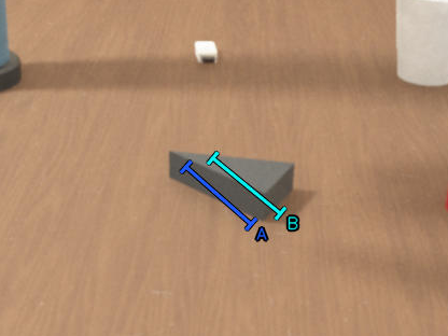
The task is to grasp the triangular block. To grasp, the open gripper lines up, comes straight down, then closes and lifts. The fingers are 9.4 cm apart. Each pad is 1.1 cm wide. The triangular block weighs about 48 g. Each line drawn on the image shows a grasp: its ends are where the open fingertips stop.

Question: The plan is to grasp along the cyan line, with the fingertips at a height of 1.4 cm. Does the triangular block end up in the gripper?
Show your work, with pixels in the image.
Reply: Open fingertips: (212, 158) and (280, 213)
Way in: clear.
The fingers overlap it by 0.8 cm from their tips.
Width at the pads: 6.6 cm
Once gripped, the pads press on it about 15° from head-on.
Weight: about 48 g
Center of mass: (241, 182), 0.8 cm horizontally from the middle of where it's gripped
The pads can hold that.
Answer: Yes
